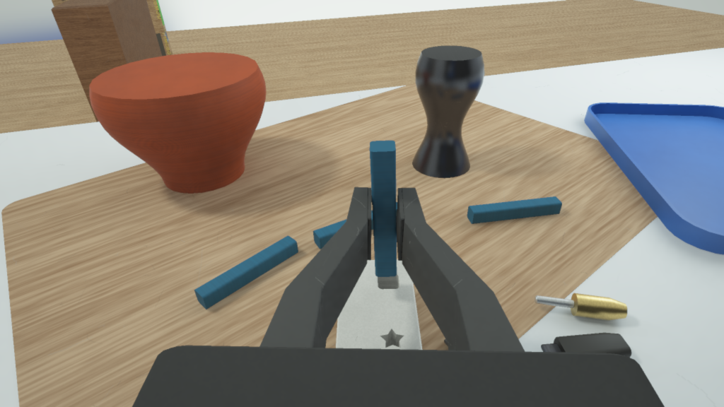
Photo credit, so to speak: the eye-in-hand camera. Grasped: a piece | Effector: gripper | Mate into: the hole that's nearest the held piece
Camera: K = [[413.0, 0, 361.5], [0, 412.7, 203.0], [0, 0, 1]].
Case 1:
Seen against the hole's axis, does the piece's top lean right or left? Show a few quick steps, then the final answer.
Bottom at (385, 269)
50 mm back along its center line: (383, 170)
If it were straight, that would be at (386, 171)
The difference has a component of 3.8 px left
At about 2.65 px/mm, that's 3.8 / 2.65 = 1.4 mm
Its top leans asin(1.4 / 50) = 2° that way, so its bottom points right
=> left
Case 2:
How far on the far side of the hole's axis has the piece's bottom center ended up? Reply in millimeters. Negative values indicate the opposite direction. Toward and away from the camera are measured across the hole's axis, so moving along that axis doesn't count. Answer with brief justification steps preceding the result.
Bottom at (385, 269), hole at (388, 280)
Gap along the axis ≈ 12.0 mm
Pushed straight in, it lands at (385, 288)
Its miss has a component of 8.4 px to the near side
Scale that way ≈ 1.55 px/mm
Offset = 8.4 / 1.55 = 5.4 mm
=> -5.4
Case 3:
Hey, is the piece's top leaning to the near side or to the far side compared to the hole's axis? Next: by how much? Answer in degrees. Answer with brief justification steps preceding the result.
If it were straight, the piece would be seen about 47° from end-on
It's seen about 48° from end-on
Its top leans 48 - 47 = 1° to the far side, so its bottom points to the near side
=> far side, 1°
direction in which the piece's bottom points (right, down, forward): [0.05, 0.84, 0.54]
